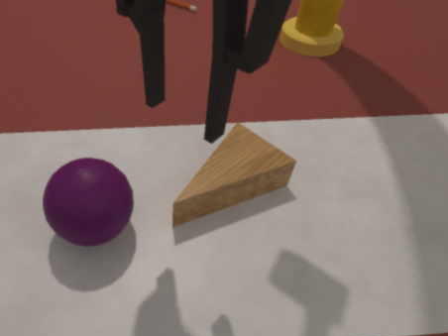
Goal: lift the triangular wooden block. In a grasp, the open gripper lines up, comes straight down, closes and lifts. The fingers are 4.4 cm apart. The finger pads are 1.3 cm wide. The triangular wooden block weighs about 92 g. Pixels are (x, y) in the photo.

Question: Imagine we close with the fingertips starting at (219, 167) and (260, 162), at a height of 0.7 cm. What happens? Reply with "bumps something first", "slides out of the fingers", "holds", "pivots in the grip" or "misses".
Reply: bumps something first
